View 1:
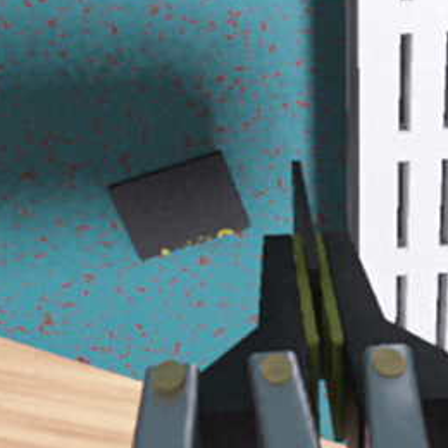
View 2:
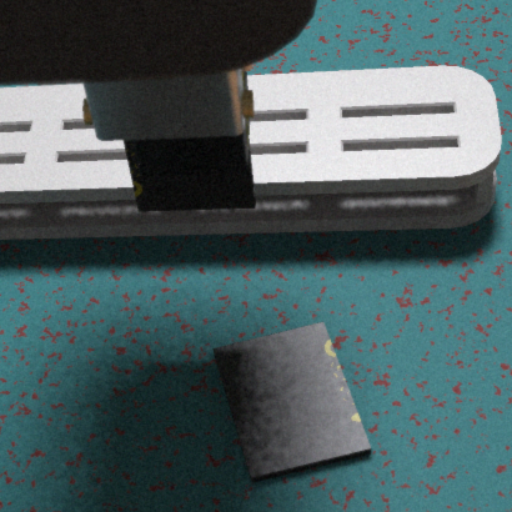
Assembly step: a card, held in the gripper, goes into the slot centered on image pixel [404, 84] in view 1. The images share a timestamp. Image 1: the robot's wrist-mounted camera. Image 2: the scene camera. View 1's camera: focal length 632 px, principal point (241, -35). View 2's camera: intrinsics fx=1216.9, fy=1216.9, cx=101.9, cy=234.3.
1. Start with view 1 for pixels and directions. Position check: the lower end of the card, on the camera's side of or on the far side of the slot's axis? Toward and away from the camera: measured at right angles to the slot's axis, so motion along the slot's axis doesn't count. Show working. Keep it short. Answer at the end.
View 1: leading end at (297, 207), slot at (404, 84)
View 2: leading end at (196, 206), slot at (109, 154)
Let g be the gap along the axis, d the offset away from view 1's camera, and s the offset to the right in view 1
s ≈ -31.7 mm
In view 1 it looks 11.8 mm out along the axis: 0.5 g + 0.85 d + 0.18 s = 11.8
In view 2 it looks -14.4 mm out along the axis: 0.71 g + 0.02 d + 0.71 s = -14.4
Solving: g = 11.0 mm, d = 14.1 mm
=> Far side
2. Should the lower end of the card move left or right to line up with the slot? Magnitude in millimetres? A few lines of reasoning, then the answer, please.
Leading end at (297, 207), slot at (404, 84)
Gap along the axis ≈ 11.0 mm
Pushed straight in, it lands at (292, 178)
Its miss has a component of 137.1 px left
Scale that way ≈ 4.32 px/mm
Offset = 137.1 / 4.32 = 31.7 mm
=> 31.7 mm right
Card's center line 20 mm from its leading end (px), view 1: (308, 274)
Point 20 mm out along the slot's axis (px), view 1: (432, 129)
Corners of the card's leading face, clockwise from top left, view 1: (290, 159), (300, 159), (303, 253), (293, 253)
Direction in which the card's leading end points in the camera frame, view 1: [-0.02, -0.27, 0.96]
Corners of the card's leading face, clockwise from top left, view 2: (139, 204), (255, 201), (255, 208), (138, 212)
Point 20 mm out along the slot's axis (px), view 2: (94, 90)
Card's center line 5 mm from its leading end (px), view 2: (194, 190)
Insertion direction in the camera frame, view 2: [0.16, 0.64, 0.75]
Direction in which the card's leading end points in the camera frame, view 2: [0.16, 0.64, 0.75]
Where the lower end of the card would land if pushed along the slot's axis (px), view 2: (202, 240)
